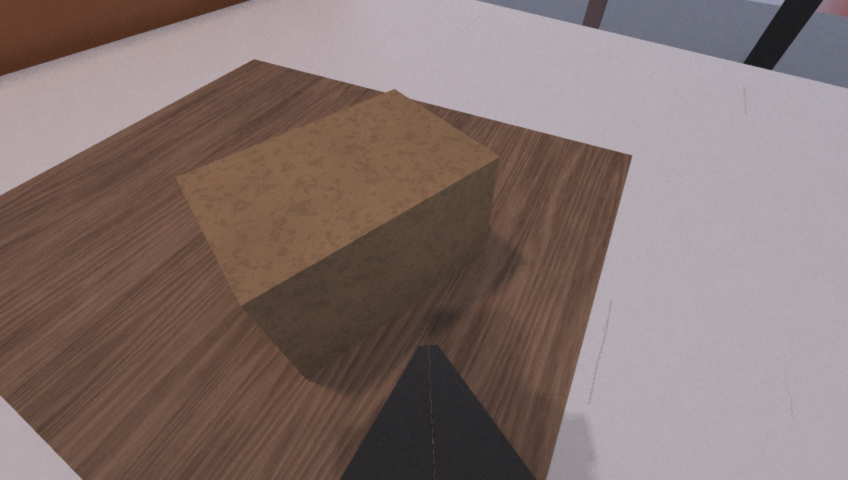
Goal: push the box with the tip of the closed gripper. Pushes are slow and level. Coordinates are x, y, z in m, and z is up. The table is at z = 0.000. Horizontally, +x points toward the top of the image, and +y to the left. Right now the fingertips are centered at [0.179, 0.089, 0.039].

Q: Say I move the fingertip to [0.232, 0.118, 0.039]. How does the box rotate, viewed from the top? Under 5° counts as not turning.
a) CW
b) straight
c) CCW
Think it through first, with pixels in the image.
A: The push goes from [428, 355] to [366, 242].
In the image, it goes mostly up.
The center of mass is at [354, 221]. Projected to the push's height, it's at [352, 215].
The push's line passes through the center of mass.
Pushing up, through the center of mass, slides it with almost no turn.
Answer: b

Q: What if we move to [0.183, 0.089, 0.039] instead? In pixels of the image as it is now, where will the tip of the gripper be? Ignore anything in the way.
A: [428, 344]

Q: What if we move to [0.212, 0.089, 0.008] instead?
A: [429, 313]

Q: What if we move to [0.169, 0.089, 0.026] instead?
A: [429, 396]

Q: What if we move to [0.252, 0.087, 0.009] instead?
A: [432, 247]
